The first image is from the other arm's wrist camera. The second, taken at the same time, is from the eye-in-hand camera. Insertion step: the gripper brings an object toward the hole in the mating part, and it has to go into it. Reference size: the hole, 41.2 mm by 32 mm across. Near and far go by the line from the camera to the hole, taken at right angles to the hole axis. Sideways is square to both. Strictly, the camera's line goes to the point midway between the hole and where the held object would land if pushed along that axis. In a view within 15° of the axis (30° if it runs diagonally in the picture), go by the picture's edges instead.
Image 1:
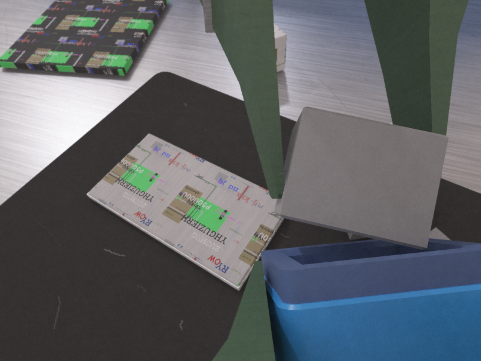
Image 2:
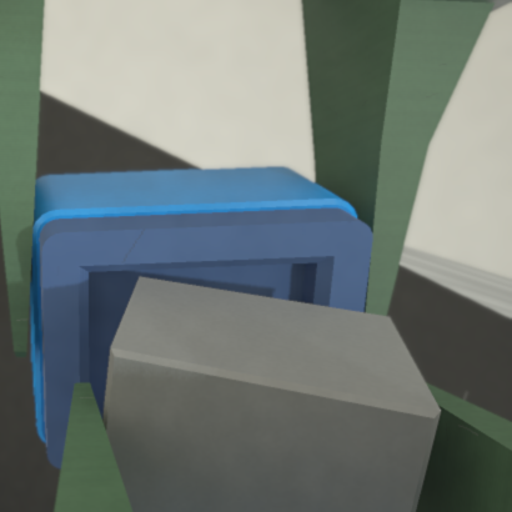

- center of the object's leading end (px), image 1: (338,229)
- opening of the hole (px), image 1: (360,249)
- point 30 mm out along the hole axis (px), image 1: (347,154)
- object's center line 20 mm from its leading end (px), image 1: (351,167)
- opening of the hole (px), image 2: (202,352)
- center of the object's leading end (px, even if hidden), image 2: (244,376)
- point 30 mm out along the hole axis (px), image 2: (259,455)
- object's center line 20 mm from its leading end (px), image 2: (246,436)
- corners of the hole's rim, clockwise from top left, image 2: (89,276), (322,266), (306,422), (90,431)
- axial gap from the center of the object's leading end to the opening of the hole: 6.8 mm
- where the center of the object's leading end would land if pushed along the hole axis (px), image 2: (232,357)
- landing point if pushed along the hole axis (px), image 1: (340,250)
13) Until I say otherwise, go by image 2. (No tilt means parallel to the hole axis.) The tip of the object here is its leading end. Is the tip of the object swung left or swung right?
It's swung right.
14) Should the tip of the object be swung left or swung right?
It should be swung left.
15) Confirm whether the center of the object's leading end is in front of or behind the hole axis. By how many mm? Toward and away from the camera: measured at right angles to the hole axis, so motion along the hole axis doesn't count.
3.9 mm behind
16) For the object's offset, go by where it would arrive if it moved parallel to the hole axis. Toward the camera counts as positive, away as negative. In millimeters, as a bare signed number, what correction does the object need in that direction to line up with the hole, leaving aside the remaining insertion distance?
3.9
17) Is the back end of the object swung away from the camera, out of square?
No
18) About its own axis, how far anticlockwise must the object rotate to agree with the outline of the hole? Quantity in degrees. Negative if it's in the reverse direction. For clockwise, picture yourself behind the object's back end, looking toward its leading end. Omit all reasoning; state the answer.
5
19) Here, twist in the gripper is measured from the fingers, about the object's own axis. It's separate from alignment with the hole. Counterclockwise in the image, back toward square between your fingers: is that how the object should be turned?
Yes
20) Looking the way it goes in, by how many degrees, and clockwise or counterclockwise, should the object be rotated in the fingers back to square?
It should be rotated 6° counterclockwise back to square.
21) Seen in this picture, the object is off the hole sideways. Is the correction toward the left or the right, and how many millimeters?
Toward the left, 4.4 mm
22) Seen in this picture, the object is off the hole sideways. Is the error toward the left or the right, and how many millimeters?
Toward the right, 4.4 mm
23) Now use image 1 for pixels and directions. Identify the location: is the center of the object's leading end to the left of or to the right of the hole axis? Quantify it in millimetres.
5.8 mm left
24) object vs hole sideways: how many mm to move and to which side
5.8 mm, right
